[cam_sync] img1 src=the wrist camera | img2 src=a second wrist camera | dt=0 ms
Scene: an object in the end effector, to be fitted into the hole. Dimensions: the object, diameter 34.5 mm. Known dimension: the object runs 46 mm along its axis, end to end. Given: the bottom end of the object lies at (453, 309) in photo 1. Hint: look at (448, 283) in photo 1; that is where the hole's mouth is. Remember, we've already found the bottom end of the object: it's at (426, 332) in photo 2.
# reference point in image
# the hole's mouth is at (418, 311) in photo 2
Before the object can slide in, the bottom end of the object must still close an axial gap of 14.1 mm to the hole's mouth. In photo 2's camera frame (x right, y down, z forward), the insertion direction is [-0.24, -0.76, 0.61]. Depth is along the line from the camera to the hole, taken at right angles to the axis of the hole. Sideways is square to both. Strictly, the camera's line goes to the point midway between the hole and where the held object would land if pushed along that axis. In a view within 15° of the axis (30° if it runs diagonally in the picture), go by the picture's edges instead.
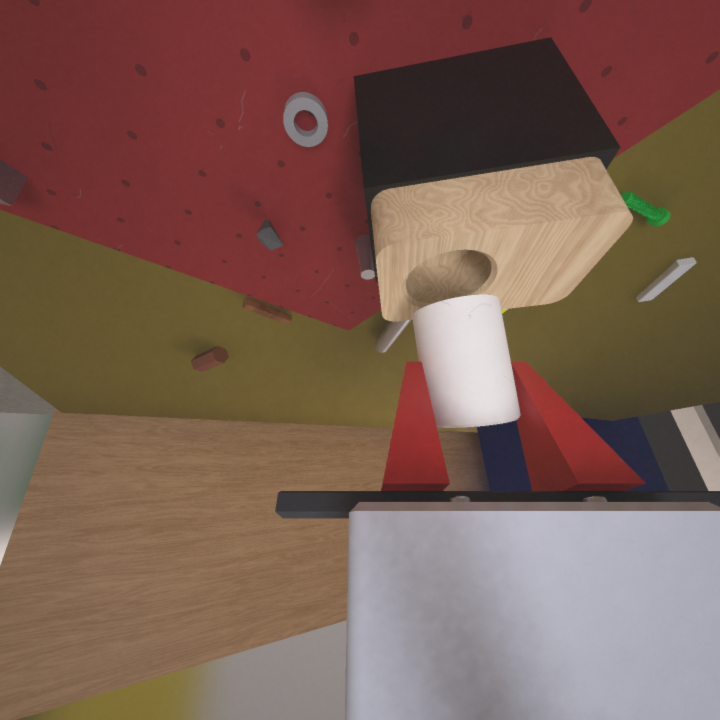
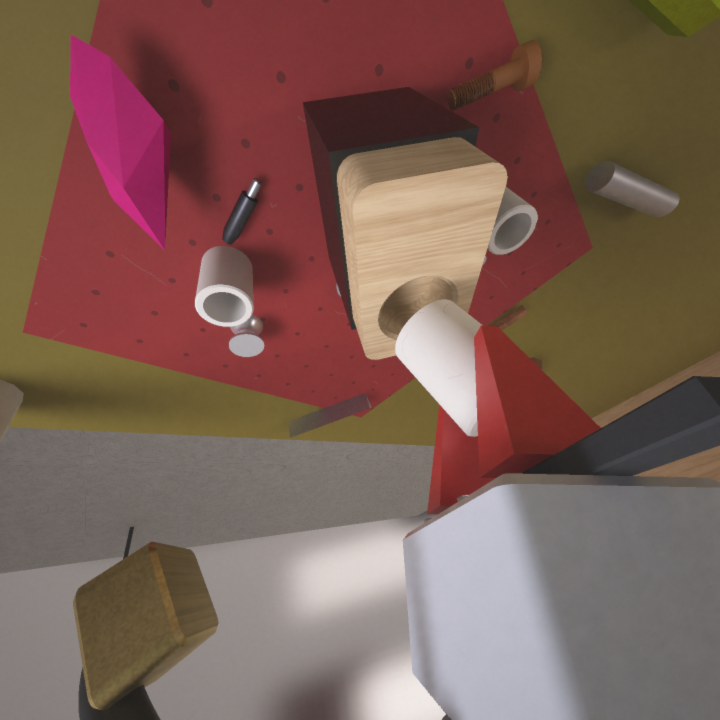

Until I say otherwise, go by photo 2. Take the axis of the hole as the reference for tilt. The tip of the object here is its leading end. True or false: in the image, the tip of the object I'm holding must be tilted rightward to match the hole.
True
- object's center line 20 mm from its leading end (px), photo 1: (461, 357)
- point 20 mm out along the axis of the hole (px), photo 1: (456, 323)
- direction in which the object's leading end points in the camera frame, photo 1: [-0.12, -0.98, 0.12]
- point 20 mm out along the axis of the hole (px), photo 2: (434, 341)
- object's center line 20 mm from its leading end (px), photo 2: (457, 361)
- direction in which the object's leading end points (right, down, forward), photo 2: [-0.49, -0.64, 0.58]
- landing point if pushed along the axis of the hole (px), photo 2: (416, 312)
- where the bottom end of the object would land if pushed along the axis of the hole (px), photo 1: (448, 282)
